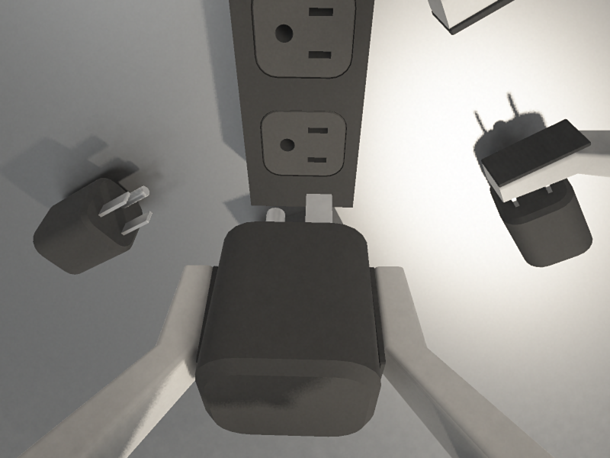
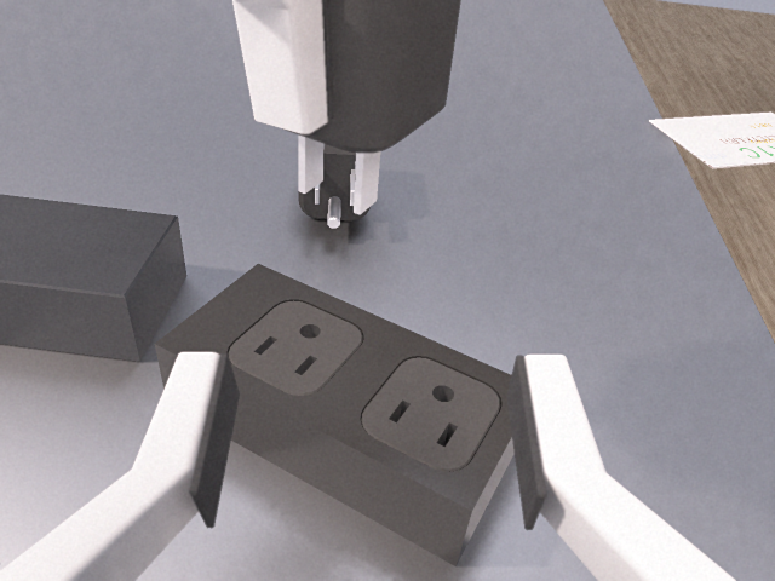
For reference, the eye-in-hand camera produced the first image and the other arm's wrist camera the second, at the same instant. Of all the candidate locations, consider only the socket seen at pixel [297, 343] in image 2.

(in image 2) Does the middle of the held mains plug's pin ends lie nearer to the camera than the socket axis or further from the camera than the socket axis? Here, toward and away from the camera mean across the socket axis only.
nearer

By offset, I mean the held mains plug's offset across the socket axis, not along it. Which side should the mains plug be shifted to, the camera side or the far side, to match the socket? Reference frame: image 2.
The far side, 8.0 mm.

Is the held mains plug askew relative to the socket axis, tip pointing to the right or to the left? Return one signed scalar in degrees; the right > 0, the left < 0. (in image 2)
0

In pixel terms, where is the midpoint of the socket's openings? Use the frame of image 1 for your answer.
(303, 145)

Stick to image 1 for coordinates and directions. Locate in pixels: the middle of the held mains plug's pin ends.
(298, 213)

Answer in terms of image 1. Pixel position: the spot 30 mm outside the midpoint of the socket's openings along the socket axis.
(300, 199)

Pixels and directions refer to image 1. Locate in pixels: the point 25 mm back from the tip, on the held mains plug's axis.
(294, 290)

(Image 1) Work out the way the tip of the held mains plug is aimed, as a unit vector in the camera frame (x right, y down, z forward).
[0.03, -0.70, 0.71]

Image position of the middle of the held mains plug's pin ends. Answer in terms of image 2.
(351, 187)

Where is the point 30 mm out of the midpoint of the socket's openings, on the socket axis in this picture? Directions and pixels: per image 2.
(296, 250)

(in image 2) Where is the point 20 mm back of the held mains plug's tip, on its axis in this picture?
(356, 91)

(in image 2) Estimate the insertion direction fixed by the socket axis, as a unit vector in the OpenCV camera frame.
[-0.08, 0.76, 0.64]

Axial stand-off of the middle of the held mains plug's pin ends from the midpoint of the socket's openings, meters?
0.0522 m

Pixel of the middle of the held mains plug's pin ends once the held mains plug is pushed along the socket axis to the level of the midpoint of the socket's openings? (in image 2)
(342, 366)

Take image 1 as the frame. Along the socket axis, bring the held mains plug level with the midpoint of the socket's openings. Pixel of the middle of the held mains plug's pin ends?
(304, 110)

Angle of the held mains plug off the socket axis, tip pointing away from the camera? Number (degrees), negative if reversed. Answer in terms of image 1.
0
